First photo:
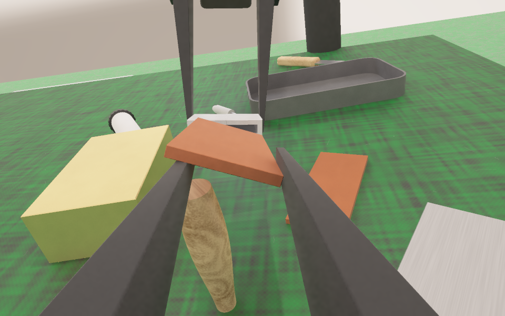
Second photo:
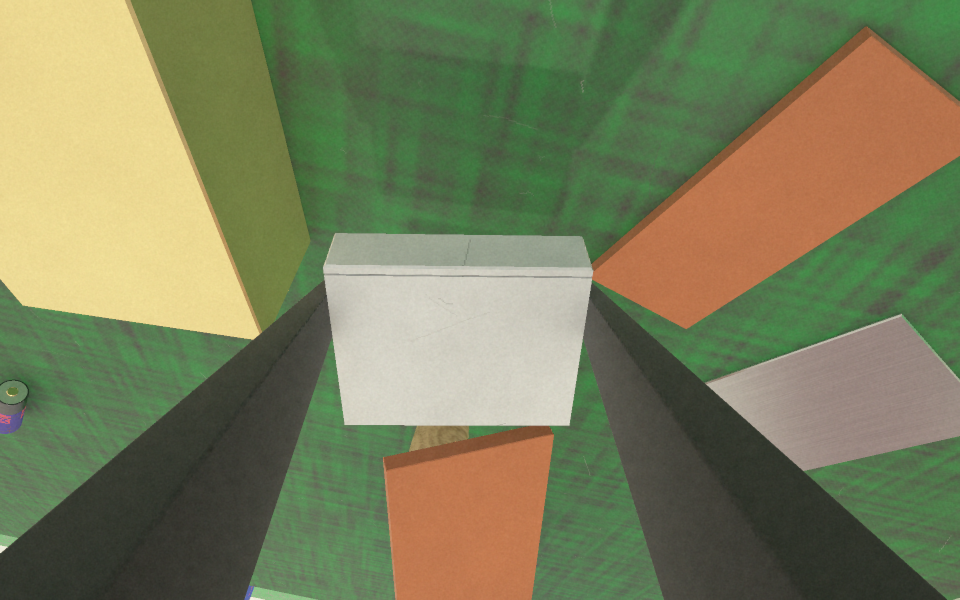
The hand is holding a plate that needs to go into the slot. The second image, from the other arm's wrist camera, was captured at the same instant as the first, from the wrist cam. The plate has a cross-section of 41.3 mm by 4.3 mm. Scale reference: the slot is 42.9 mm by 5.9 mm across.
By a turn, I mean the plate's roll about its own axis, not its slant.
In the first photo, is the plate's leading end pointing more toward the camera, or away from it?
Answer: Away
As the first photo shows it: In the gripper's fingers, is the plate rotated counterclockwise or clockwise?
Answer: Clockwise
